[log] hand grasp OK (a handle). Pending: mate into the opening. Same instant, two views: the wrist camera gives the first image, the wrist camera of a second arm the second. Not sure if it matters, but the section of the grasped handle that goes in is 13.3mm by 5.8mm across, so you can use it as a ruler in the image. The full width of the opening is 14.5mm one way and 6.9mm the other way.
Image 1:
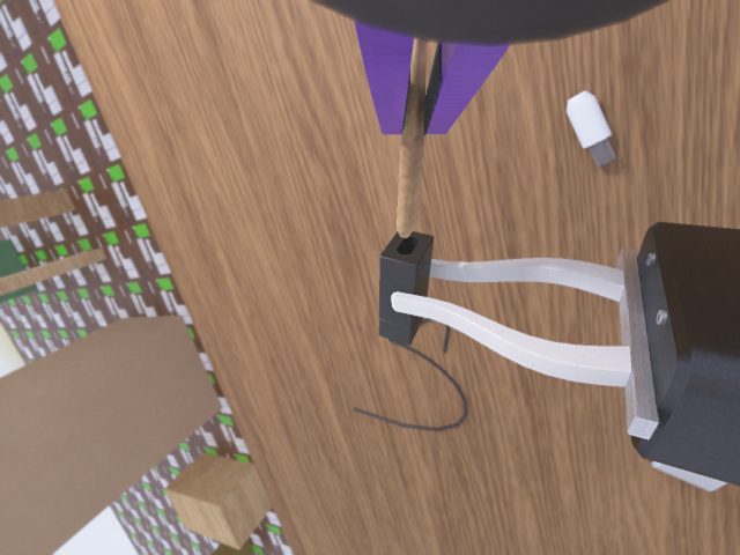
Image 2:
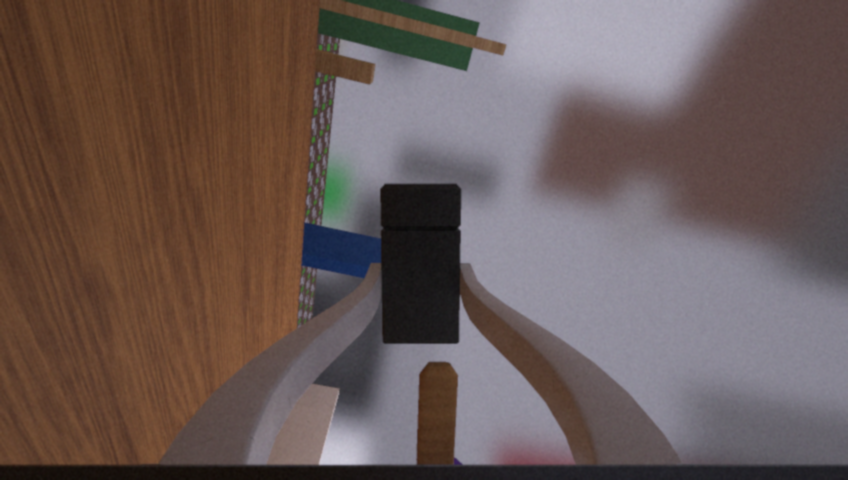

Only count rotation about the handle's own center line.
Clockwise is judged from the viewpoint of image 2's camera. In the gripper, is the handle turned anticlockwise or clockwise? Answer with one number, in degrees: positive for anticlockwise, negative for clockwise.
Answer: 22

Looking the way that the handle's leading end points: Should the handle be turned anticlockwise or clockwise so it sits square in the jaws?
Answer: Anticlockwise

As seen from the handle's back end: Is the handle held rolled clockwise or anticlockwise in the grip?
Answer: Clockwise
